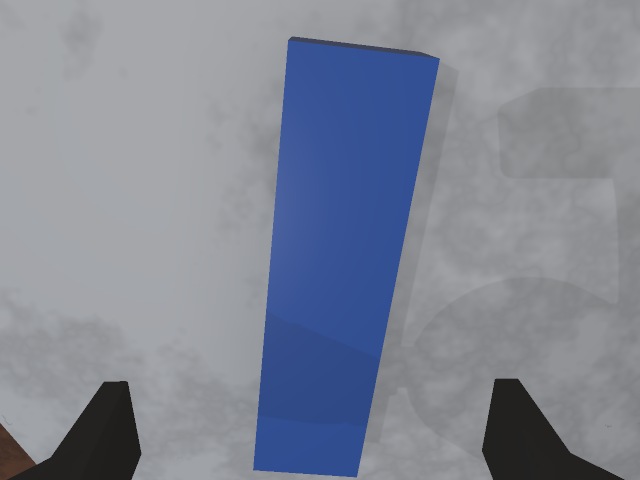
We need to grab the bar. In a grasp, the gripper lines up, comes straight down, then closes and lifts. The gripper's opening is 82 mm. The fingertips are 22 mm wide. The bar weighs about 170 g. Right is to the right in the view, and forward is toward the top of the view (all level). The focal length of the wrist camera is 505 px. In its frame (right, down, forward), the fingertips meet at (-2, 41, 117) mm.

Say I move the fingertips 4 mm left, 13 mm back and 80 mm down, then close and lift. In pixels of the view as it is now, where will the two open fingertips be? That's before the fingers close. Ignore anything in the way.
(195, 292) and (407, 291)

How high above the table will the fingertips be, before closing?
4 mm

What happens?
It's held firmly, and lifts cleanly.

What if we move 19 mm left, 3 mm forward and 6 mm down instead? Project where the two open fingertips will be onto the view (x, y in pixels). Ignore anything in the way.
(61, 394) and (403, 392)
